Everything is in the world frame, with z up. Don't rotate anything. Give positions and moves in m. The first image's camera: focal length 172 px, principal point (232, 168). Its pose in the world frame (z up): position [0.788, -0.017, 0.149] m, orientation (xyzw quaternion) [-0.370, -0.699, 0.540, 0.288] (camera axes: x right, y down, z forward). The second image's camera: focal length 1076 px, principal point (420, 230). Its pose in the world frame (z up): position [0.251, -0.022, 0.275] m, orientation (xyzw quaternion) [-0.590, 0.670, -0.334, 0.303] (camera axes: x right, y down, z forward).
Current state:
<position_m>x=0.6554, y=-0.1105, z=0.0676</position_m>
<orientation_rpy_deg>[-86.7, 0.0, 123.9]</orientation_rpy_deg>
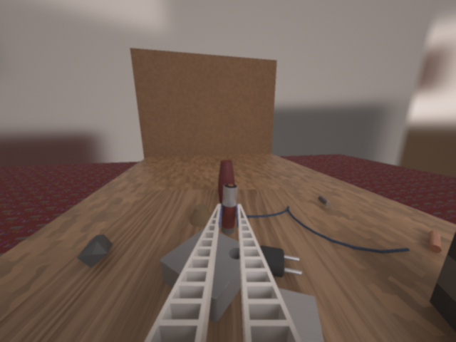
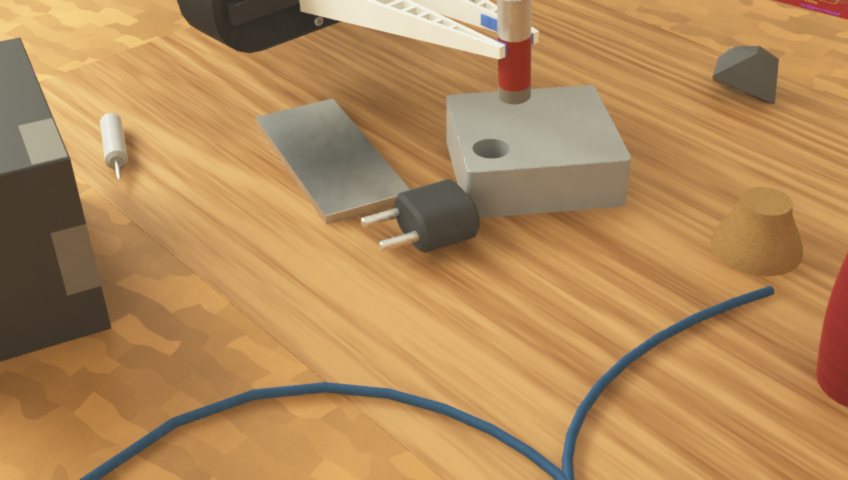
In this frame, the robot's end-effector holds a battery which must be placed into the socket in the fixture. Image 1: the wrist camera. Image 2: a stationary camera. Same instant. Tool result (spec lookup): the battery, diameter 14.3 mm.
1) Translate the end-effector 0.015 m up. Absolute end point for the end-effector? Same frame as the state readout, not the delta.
x=0.6554, y=-0.1105, z=0.0826
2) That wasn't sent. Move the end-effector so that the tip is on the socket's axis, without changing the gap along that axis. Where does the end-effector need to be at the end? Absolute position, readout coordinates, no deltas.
x=0.6534, y=-0.1004, z=0.0676
